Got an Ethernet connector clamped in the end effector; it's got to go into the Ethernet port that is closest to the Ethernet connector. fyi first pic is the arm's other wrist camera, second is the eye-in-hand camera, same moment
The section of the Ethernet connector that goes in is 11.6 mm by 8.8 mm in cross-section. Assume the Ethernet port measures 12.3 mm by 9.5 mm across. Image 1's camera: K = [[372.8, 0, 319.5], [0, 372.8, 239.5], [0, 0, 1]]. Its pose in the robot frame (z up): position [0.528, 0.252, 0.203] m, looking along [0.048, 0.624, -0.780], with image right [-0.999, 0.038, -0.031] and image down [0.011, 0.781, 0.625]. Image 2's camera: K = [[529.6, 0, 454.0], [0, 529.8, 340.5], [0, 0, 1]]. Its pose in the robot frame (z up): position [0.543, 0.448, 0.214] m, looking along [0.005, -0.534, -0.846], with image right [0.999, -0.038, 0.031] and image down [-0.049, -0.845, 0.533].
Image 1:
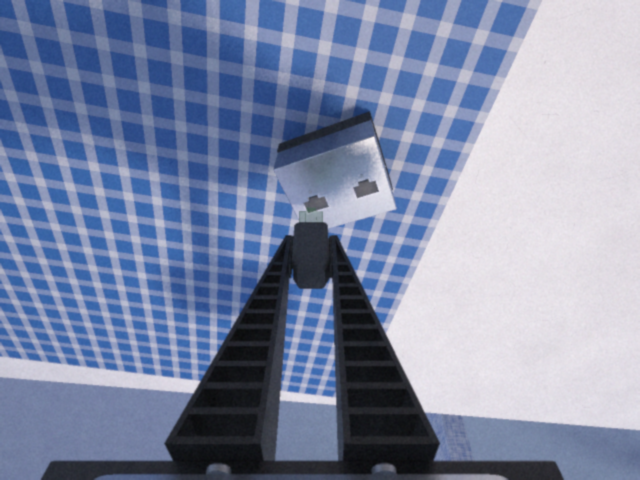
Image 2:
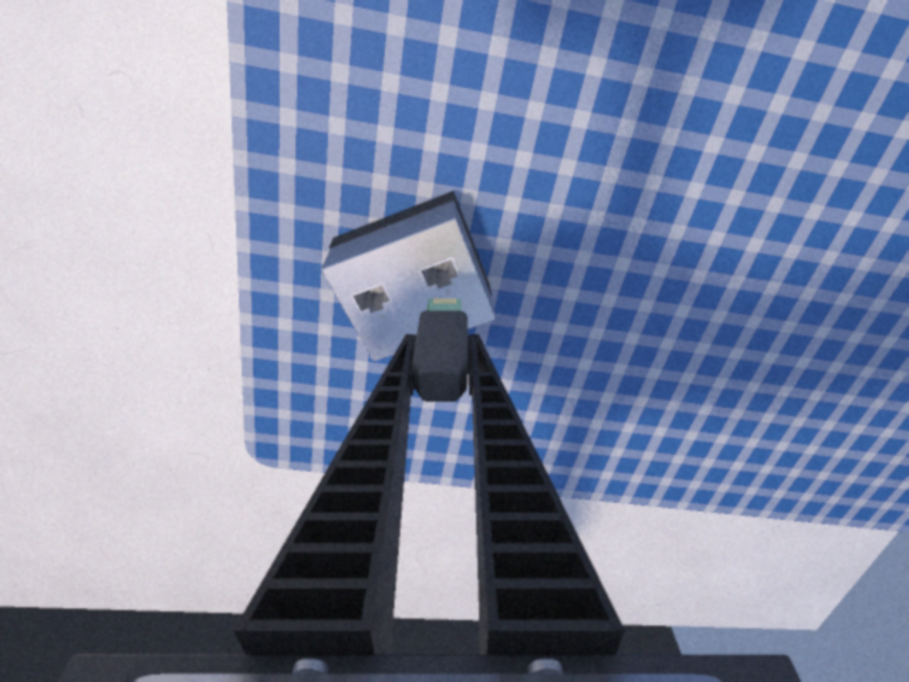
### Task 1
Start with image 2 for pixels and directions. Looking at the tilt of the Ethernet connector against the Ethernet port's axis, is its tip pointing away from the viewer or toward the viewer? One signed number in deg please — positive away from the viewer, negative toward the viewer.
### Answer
-1
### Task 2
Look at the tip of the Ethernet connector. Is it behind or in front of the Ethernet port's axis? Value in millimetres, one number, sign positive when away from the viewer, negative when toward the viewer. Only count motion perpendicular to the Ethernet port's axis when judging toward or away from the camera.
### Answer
4.5
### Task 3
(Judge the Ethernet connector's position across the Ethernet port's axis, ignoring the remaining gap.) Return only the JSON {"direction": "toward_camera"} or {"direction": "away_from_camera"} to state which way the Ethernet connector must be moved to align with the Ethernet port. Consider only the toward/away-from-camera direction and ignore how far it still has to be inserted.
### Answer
{"direction": "toward_camera"}
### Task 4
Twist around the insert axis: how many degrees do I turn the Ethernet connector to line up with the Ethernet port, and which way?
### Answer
21°, counterclockwise
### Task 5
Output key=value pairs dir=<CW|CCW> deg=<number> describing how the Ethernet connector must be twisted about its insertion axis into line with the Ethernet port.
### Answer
dir=CCW deg=21
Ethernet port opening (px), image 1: (316, 204)
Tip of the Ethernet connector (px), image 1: (311, 216)
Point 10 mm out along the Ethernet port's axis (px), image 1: (315, 215)
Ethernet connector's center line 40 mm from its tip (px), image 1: (311, 269)
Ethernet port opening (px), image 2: (439, 273)
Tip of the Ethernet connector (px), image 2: (445, 306)
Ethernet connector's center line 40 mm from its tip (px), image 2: (440, 374)
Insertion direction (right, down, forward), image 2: [-0.03, -0.53, 0.85]
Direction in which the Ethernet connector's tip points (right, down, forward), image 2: [0.02, -0.55, 0.83]
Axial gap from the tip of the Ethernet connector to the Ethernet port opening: 17.4 mm
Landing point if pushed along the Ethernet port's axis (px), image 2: (444, 284)
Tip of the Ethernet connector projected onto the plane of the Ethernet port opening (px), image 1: (312, 197)
